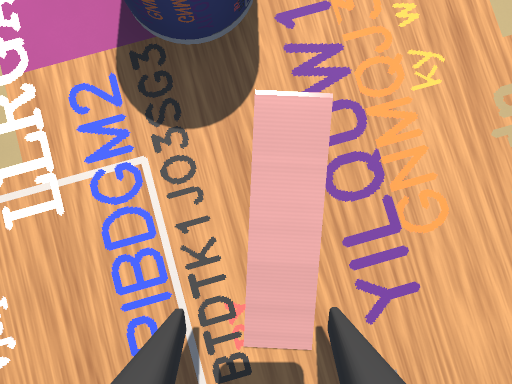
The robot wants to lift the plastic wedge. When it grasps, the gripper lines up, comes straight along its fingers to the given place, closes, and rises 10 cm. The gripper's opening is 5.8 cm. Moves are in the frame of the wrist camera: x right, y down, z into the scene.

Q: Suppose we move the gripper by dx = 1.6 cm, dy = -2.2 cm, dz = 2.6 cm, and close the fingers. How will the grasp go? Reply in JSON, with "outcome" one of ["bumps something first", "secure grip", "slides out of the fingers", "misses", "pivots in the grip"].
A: {"outcome": "secure grip"}

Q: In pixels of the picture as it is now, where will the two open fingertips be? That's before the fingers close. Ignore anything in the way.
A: [229, 252] and [349, 251]

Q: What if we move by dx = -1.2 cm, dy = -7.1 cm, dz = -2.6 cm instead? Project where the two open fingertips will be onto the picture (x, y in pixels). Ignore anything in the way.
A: [132, 131] and [309, 130]

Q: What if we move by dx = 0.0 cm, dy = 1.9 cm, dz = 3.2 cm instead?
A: [198, 334] and [314, 333]

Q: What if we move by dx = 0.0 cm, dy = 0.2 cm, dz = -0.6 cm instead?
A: [182, 329] and [331, 328]

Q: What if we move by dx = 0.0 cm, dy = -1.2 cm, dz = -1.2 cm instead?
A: [178, 300] and [335, 299]

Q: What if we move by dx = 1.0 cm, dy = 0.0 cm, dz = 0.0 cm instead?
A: [208, 319] and [351, 318]

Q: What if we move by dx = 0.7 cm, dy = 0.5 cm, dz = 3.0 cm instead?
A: [211, 307] and [328, 306]
